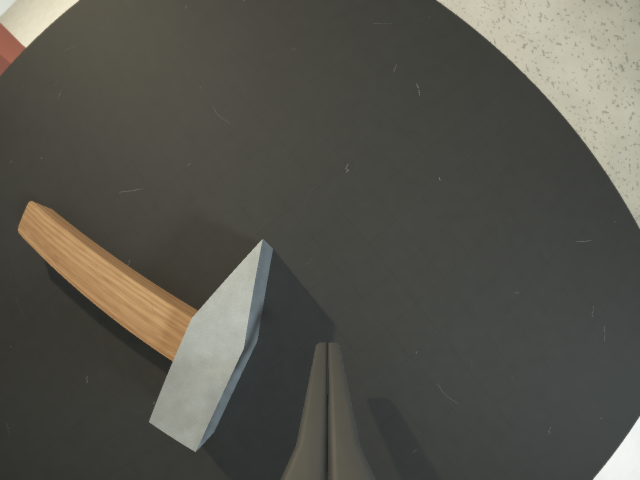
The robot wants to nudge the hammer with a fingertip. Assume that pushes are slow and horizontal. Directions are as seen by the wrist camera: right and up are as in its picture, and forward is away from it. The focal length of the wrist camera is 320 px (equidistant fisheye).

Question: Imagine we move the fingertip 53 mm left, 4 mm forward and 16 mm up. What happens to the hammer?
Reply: It slides, and turns counterclockwise by about 20° (seen from above).

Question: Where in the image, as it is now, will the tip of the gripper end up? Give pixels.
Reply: [219, 308]

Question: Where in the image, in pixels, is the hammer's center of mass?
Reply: [198, 352]

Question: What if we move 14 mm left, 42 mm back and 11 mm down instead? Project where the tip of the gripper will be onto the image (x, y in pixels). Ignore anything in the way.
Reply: [291, 412]

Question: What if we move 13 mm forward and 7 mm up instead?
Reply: [327, 324]
